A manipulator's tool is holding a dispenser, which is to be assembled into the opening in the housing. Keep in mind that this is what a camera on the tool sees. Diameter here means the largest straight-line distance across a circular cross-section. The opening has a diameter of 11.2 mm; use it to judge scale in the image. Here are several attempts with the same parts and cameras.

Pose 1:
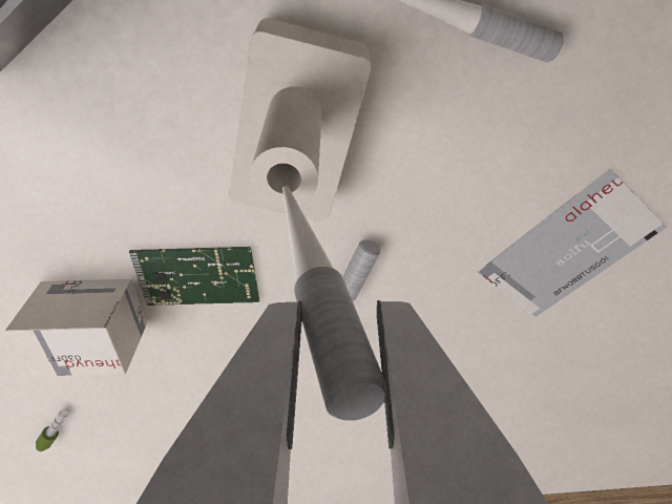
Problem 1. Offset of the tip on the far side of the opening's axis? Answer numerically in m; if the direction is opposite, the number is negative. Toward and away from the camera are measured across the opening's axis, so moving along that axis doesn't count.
+0.0032
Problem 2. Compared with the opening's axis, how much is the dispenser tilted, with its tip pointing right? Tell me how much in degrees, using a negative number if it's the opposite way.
-13.1
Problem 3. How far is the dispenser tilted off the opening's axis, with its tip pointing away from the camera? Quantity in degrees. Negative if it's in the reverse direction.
+3.6
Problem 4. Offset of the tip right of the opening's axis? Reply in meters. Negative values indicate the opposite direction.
+0.0011
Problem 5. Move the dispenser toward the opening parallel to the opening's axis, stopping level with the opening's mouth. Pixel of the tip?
(285, 187)
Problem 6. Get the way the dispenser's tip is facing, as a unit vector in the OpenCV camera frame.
[-0.24, -0.56, 0.79]

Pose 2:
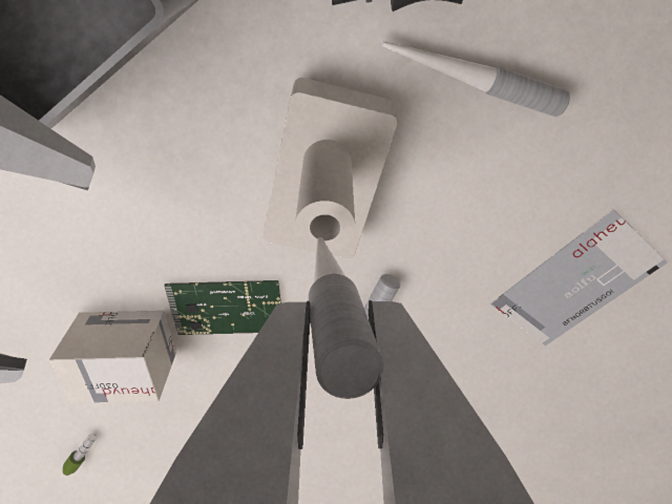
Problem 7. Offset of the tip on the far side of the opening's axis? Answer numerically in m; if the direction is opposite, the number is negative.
-0.0010
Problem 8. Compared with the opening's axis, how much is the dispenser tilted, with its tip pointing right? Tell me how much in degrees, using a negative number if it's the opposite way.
-4.4
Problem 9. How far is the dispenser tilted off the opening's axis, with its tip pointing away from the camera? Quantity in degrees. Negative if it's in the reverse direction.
+17.0
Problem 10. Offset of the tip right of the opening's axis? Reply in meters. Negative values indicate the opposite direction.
-0.0015
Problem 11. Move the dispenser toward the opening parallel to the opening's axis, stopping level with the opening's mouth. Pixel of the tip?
(320, 225)
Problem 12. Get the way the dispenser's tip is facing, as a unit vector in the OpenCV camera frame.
[-0.09, -0.29, 0.95]

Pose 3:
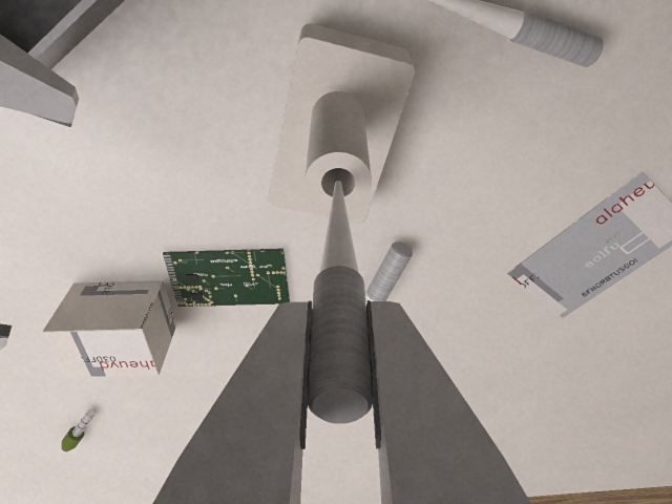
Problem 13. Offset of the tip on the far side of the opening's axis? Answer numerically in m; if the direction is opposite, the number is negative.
0.0000
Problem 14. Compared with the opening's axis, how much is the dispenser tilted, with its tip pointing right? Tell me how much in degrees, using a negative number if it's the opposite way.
0.0
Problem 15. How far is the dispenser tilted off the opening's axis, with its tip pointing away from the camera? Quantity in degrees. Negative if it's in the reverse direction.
0.0
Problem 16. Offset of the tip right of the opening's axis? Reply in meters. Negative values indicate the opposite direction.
0.0000
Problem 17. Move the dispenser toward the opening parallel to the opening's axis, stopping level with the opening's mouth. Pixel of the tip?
(338, 183)
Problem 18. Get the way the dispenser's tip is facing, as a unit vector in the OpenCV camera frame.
[0.00, -0.59, 0.81]

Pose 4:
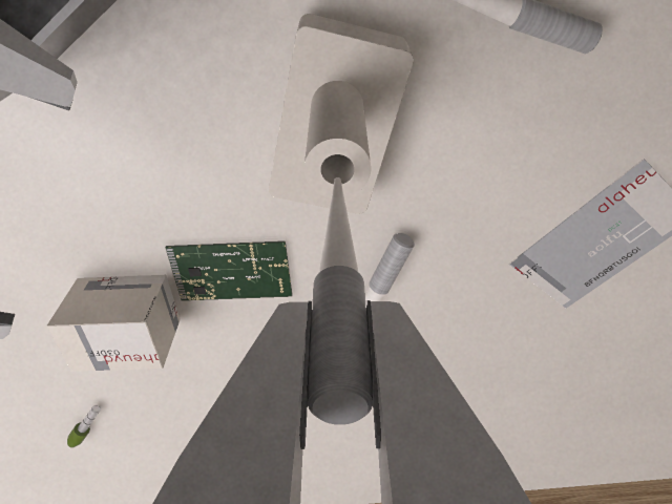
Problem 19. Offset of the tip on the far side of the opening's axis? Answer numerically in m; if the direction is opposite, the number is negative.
+0.0022
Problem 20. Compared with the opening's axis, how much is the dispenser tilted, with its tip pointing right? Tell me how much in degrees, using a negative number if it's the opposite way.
-0.1
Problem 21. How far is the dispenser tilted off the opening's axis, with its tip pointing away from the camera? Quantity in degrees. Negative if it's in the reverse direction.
-1.1
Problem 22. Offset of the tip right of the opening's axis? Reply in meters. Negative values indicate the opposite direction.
0.0000
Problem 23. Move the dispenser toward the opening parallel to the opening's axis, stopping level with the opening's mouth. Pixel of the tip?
(337, 175)
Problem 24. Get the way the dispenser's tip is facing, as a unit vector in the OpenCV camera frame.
[0.00, -0.61, 0.80]

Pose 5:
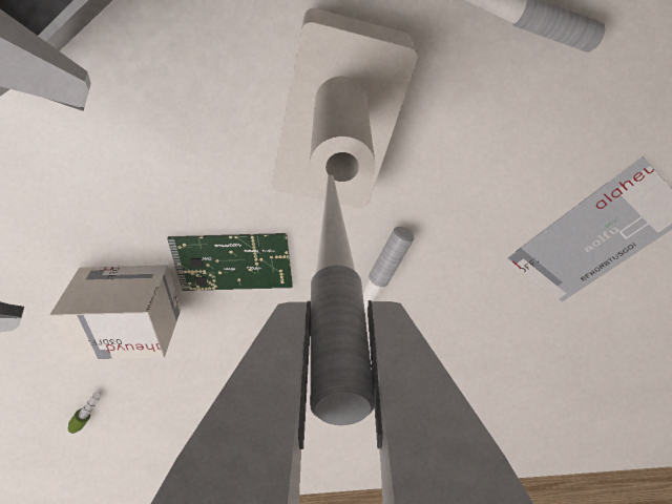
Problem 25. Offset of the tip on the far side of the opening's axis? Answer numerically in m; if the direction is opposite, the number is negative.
+0.0007
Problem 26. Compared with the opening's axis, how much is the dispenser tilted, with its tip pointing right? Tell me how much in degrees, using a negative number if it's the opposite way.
-2.0
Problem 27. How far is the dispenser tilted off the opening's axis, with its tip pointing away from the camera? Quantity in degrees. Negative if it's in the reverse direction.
-0.5
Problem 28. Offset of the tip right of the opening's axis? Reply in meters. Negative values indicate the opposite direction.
-0.0040
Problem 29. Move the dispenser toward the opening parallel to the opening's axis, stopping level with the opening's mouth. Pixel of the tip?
(330, 169)
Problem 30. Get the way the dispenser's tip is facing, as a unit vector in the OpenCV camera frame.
[-0.04, -0.62, 0.79]

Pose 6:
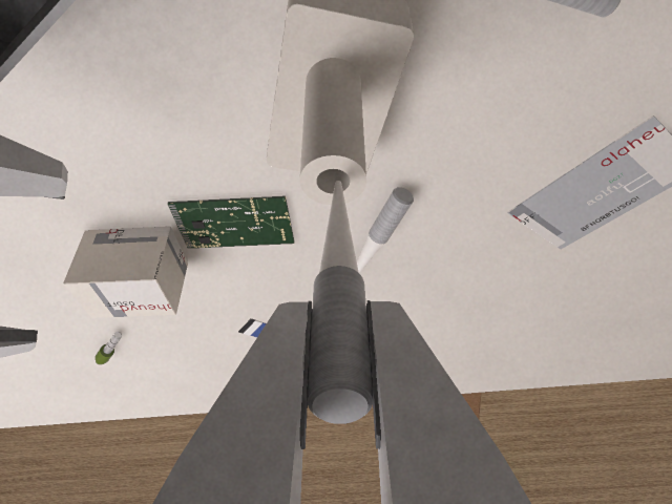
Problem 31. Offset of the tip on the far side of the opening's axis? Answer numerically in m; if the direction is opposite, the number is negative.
0.0000
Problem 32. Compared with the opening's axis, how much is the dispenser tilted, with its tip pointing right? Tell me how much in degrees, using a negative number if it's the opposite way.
+0.1
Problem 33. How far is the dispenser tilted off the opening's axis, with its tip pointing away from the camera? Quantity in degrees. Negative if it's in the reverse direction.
+14.6
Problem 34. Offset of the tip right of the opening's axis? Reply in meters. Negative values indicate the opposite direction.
+0.0017
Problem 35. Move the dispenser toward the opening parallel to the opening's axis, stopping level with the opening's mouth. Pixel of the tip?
(338, 181)
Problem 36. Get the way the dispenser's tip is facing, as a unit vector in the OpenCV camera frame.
[0.00, -0.59, 0.81]

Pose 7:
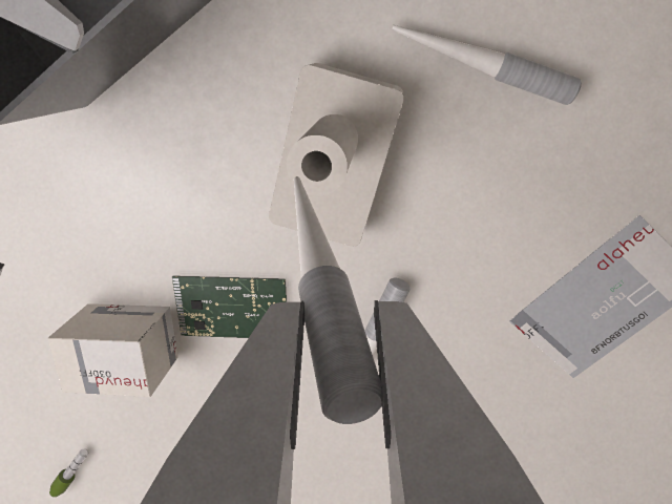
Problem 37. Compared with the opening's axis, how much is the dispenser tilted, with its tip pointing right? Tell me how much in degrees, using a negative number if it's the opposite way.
-16.6
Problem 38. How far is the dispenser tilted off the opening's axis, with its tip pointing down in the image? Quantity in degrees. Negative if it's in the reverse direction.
-15.6
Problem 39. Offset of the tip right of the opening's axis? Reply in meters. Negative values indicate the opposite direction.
-0.0037
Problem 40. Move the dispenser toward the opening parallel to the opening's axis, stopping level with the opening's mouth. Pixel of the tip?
(306, 166)
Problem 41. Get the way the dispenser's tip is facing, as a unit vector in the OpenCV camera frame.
[-0.18, -0.61, 0.77]

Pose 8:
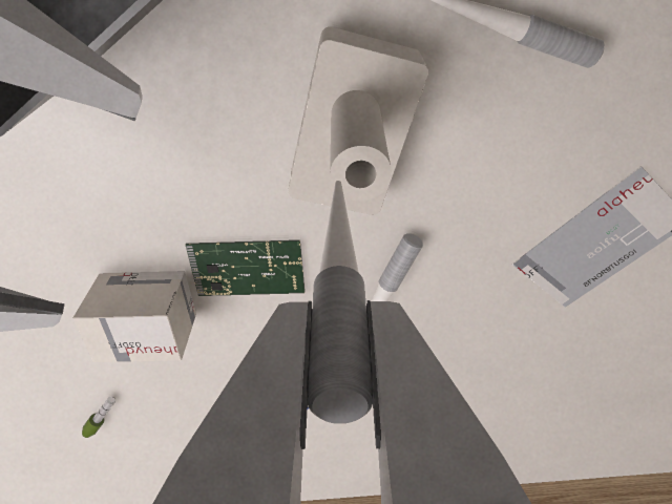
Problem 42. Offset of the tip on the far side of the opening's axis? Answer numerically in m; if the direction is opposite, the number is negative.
-0.0051
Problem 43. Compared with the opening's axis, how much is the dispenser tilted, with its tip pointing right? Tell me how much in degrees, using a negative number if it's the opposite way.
0.0
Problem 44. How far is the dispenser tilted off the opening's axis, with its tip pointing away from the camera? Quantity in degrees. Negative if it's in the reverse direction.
0.0
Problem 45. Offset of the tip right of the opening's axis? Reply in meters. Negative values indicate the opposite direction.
-0.0079
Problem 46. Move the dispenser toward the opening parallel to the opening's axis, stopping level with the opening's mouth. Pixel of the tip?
(338, 162)
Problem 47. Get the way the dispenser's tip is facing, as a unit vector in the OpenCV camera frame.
[0.00, -0.59, 0.81]
